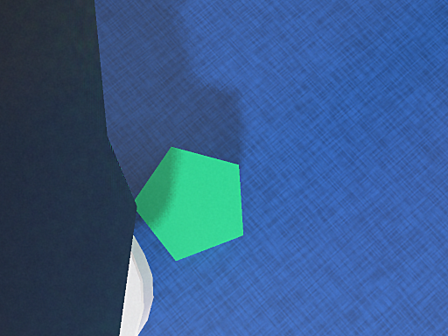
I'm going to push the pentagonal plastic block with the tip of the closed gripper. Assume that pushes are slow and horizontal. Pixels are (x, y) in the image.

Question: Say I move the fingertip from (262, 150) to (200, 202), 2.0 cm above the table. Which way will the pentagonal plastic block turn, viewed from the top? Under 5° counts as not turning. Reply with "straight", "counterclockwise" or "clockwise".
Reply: straight
